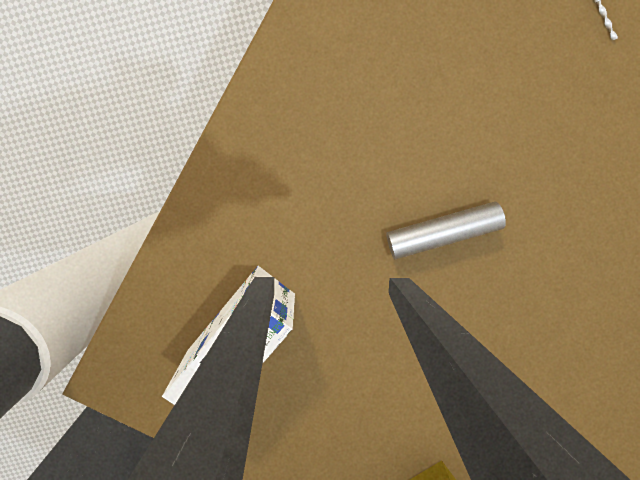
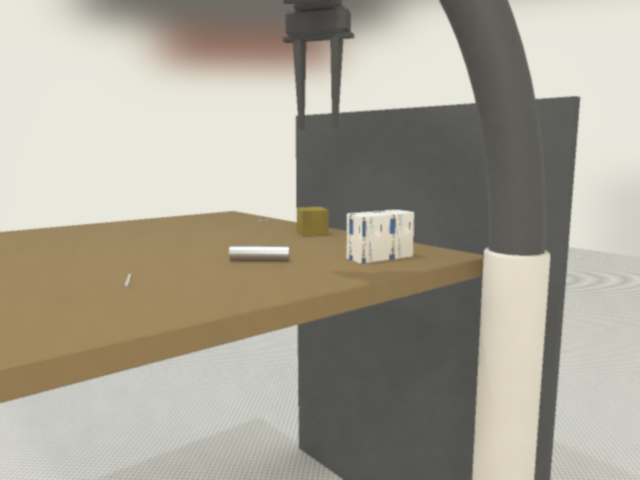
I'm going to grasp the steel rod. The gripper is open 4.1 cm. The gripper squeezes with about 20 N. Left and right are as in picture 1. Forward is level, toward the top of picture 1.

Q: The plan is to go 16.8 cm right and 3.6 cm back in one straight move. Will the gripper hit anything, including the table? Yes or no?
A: No
